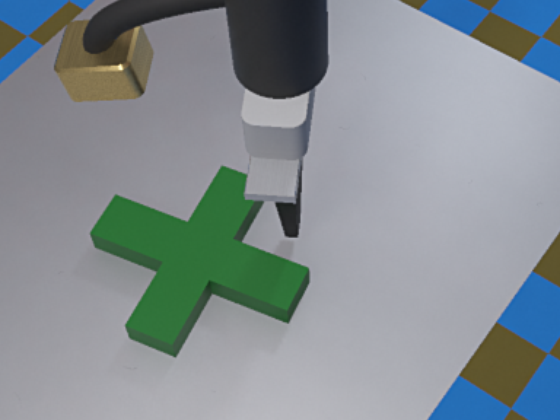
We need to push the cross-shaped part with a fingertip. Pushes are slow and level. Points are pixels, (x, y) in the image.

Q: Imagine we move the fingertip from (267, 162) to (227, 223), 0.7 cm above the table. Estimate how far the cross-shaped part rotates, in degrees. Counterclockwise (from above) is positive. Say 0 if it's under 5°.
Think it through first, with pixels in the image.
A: In the image, it goes mostly down.
The center of mass is at (199, 257).
The push's line passes through the center of mass.
Pushing down, through the center of mass, slides it with almost no turn.
Answer: 0
